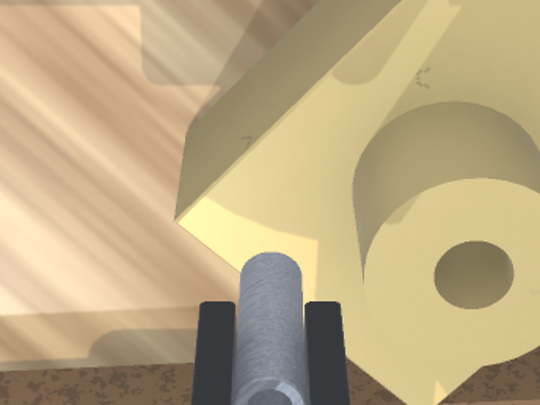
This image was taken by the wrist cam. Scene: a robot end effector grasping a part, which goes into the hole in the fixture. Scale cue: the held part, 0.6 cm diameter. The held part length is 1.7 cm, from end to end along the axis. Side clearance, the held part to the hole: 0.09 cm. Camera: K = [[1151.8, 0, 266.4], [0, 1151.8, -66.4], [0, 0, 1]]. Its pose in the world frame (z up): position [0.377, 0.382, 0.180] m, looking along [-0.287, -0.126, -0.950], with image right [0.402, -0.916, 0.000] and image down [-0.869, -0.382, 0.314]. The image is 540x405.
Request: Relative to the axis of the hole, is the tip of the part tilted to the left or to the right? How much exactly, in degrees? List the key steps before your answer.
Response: Tip at (271, 278)
10 mm back along its center line: (270, 347)
If it were straight, that would be at (271, 345)
The difference has a component of 1.4 px to the left
At about 11.24 px/mm, that's 1.4 / 11.24 = 0.1 mm
Its back end leans asin(0.1 / 10) = 1° that way, so its tip points to the right
So: 1° right
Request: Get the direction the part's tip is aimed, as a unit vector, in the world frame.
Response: [0.02, 0.00, -1.00]
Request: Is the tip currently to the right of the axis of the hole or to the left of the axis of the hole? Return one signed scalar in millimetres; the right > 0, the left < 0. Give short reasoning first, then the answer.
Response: Tip at (271, 278), hole at (473, 275)
Gap along the axis ≈ 0.2 mm
Pushed straight in, it lands at (271, 276)
Its miss has a component of 200.9 px to the left
Scale that way ≈ 10.32 px/mm
Offset = 200.9 / 10.32 = 19.5 mm
So: -19.5
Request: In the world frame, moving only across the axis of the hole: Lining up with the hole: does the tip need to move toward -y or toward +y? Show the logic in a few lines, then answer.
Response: Move to the right ≈ 19.5 mm, along [0.54, -0.84, 0.00]
Move away from the viewer ≈ 2.9 mm, along [-0.84, -0.54, 0.00]
y: 19.5 × -0.84 + 2.9 × -0.54 = -17.9 mm
So: -y
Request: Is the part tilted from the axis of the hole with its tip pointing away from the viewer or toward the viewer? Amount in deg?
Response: 1° toward
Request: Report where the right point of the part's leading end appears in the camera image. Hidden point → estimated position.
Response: (301, 274)
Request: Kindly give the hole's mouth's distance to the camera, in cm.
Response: 11.8 cm
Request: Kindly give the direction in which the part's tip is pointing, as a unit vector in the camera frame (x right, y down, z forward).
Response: [0.01, -0.33, 0.94]
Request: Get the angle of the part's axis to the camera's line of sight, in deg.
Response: 36
